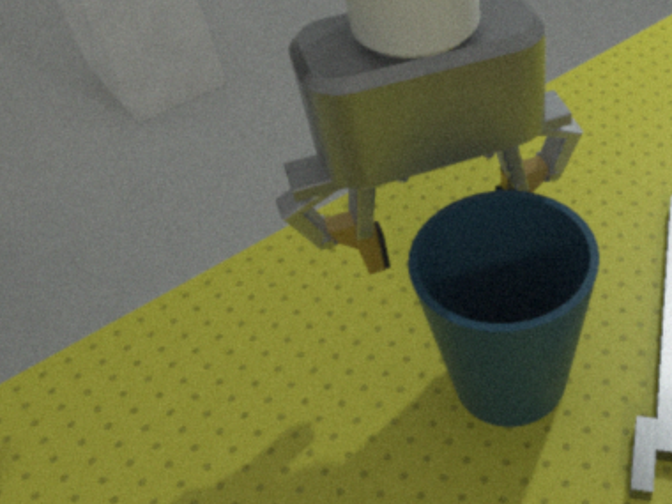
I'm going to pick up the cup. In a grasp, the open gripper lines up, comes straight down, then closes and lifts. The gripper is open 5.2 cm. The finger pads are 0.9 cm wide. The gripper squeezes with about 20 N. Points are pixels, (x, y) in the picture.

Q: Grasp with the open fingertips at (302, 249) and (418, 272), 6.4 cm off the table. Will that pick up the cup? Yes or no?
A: No
